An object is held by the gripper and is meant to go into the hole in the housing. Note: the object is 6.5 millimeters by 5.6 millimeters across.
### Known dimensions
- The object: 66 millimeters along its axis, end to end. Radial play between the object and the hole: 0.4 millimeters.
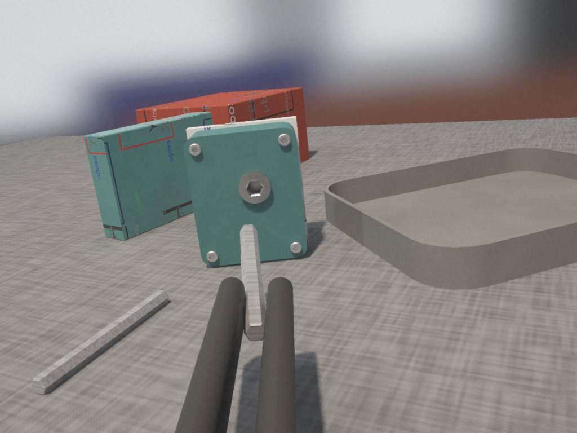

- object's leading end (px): [248, 230]
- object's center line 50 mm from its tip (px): [253, 300]
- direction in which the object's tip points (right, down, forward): [-0.10, -0.40, 0.91]
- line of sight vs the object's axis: 25°
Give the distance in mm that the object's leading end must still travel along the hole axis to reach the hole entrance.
Can't tell exactly from nearly end-on: about 23 to 48 mm. A look from the side would help.
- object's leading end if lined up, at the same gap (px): [249, 216]
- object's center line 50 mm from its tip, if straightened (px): [239, 286]
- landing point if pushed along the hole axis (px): [253, 200]
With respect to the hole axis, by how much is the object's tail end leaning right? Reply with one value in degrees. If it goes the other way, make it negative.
6
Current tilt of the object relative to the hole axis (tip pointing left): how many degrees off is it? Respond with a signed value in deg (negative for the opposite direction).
6
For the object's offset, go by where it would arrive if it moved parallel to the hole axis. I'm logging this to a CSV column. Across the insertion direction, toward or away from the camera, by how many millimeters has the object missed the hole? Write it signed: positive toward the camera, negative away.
-5.8
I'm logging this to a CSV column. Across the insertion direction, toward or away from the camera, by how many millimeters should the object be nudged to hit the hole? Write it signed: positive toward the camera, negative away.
5.8
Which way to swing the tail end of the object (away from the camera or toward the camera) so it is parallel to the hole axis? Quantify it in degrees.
toward, 5°
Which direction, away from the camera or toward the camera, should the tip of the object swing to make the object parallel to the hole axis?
away
